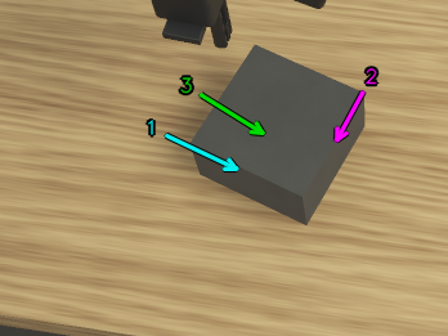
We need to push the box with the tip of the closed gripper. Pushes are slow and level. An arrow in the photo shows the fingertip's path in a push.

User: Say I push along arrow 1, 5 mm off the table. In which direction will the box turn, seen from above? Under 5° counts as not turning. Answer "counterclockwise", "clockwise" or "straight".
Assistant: counterclockwise
